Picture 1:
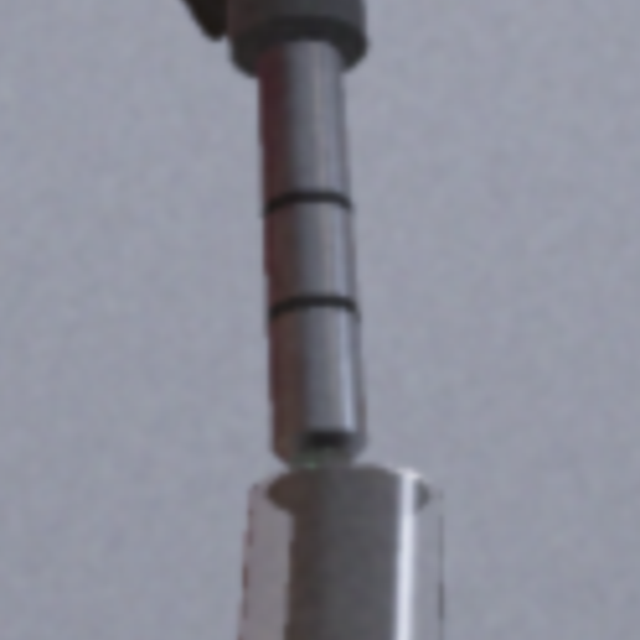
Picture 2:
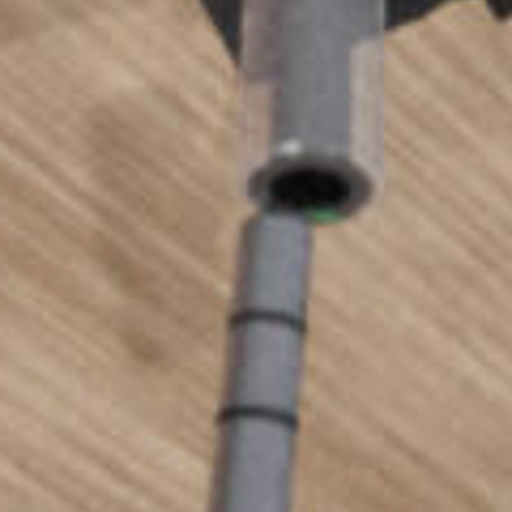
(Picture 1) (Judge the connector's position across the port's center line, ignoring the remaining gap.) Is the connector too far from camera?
Yes
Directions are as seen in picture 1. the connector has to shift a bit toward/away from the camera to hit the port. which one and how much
toward, 2 mm
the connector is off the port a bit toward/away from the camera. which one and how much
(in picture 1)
away, 2 mm
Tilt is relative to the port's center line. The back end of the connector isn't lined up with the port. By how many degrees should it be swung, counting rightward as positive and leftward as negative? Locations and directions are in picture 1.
+6°
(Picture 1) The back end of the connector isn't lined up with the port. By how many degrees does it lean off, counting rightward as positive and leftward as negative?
-6°
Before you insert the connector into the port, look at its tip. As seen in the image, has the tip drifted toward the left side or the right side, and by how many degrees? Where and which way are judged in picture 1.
The right side, 6 degrees
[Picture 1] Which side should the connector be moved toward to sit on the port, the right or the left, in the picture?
right
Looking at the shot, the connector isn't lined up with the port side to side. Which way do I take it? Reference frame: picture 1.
Right
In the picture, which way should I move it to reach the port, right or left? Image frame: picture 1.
right
